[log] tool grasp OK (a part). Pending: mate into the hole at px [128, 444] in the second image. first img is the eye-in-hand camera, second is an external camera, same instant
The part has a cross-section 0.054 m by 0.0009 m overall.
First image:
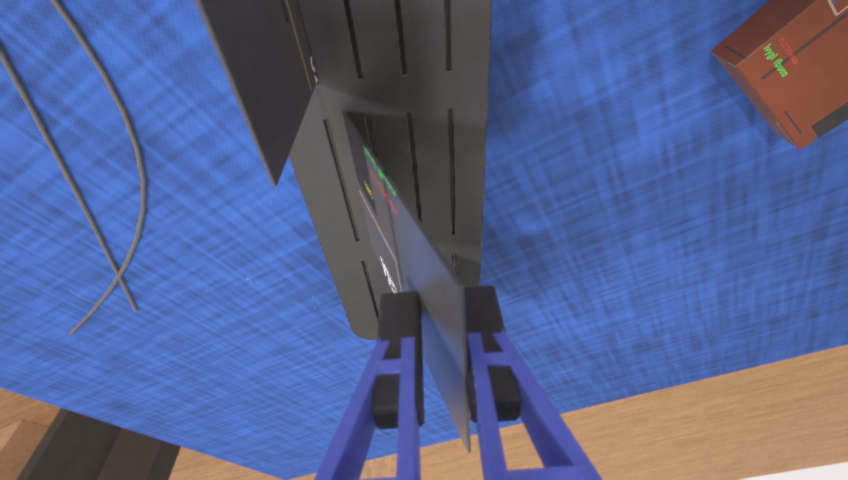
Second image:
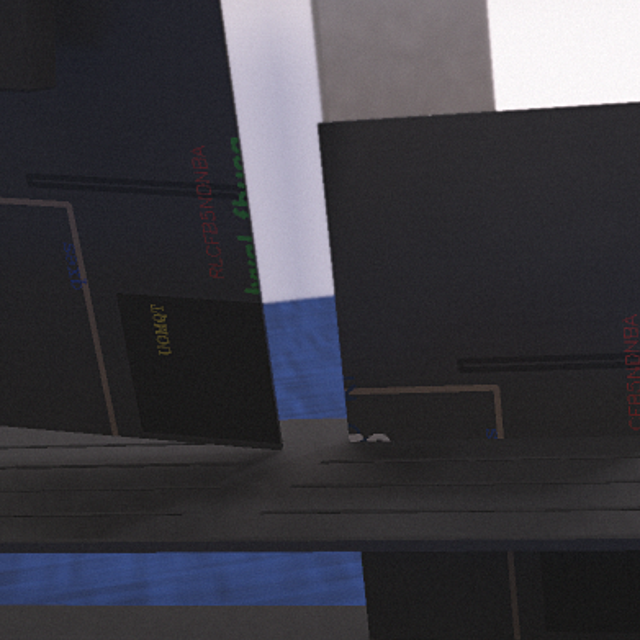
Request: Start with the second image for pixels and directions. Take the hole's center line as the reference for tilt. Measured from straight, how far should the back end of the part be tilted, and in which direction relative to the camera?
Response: 20.4°, away from the camera
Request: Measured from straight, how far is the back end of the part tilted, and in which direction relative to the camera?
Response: 20.4°, toward the camera
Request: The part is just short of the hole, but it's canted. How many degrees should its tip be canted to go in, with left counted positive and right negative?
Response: +3.1°
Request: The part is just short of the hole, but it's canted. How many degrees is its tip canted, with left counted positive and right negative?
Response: -3.1°
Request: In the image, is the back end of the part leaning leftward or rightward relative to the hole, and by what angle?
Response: Leftward, 3.1°
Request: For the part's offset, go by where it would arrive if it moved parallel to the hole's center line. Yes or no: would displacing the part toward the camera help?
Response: No
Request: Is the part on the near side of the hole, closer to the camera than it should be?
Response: Yes
